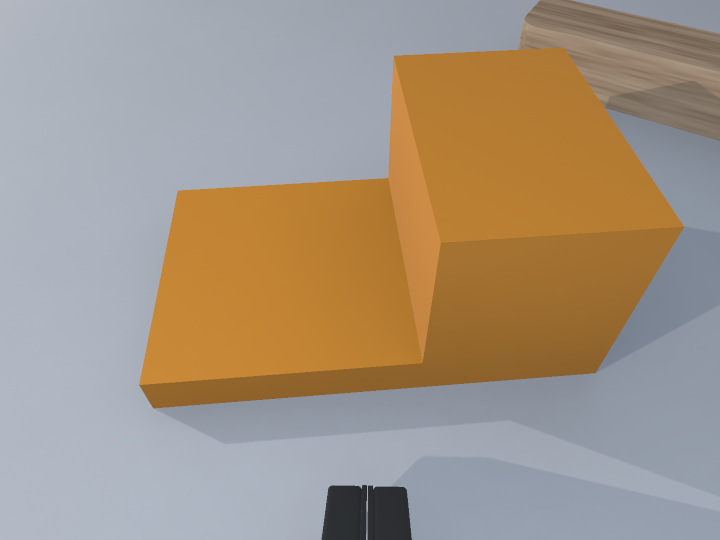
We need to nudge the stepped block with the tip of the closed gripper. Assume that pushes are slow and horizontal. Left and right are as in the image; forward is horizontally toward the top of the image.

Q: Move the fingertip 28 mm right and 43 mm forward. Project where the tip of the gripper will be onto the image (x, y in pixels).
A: (490, 310)

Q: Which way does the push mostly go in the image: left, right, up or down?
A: up

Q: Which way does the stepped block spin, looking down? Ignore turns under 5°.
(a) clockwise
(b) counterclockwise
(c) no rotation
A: b

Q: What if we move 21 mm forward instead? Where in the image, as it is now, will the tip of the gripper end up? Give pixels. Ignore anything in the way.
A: (366, 400)

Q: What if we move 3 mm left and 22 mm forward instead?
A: (352, 392)
